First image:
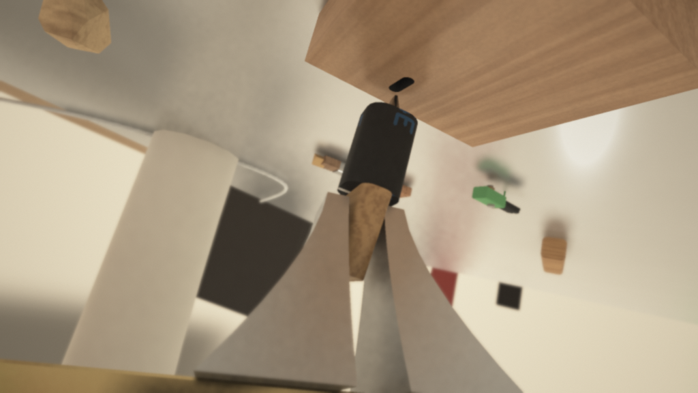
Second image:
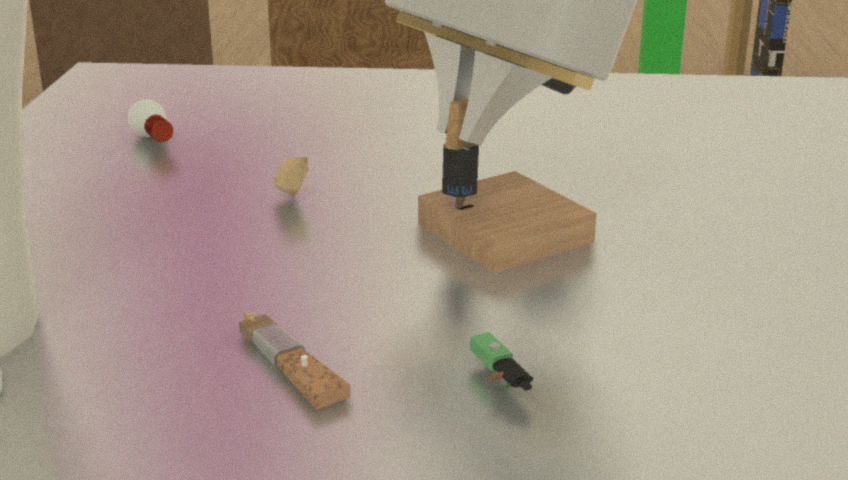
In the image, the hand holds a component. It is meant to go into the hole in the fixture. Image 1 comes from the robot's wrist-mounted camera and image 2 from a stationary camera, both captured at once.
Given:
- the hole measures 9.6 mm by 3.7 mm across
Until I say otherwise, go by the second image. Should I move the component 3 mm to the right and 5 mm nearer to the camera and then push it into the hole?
No. That move goes the wrong way. Swing the component's back end 7° nearer to the camera, pivoting on its tip. Roll it 11° clockwise, as seen from its back end. Move the component 3 mm to the right and 5 mm further from the camera. Then guide it straight in.

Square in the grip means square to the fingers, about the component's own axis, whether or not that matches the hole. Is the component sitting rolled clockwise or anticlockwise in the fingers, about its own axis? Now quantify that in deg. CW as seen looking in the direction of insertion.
1° clockwise
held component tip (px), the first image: (394, 98)
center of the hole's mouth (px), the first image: (401, 84)
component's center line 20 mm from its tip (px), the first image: (377, 157)
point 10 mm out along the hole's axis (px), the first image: (393, 117)
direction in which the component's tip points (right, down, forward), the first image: [0.27, -0.90, 0.33]
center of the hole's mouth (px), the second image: (465, 207)
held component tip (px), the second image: (458, 208)
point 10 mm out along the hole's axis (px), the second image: (465, 188)
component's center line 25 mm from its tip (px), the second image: (460, 158)
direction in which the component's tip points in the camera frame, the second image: [-0.03, 0.95, 0.31]
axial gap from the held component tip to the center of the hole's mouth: 1 mm
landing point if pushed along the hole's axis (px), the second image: (458, 210)
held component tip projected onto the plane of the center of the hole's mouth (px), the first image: (395, 94)

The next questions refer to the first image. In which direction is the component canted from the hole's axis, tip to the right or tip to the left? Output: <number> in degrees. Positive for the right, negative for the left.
2

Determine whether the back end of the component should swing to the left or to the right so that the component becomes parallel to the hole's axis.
right
